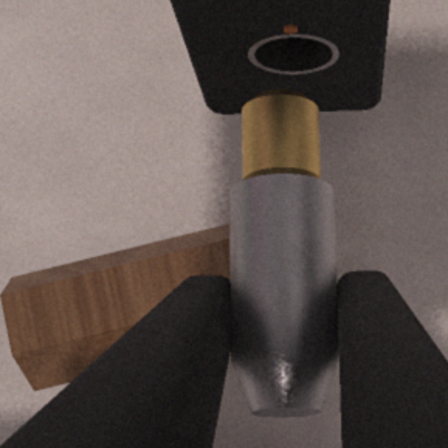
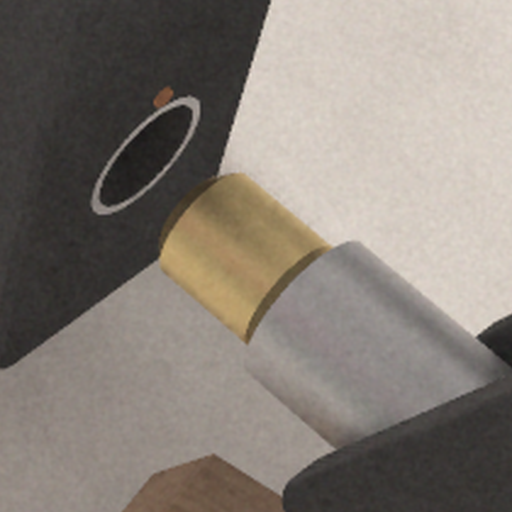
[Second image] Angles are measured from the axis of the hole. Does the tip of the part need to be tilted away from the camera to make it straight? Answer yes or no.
no
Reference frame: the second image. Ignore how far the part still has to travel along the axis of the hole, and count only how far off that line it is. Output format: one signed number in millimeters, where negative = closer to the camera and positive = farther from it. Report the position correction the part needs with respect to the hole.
2
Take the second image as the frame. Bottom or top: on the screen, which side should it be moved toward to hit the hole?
top
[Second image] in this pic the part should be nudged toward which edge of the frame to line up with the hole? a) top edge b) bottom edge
a
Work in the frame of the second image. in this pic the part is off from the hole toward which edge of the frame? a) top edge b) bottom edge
b
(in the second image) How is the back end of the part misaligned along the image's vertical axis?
Tilted up
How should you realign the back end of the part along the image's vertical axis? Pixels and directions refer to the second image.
Tilt it down
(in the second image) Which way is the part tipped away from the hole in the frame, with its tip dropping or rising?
dropping
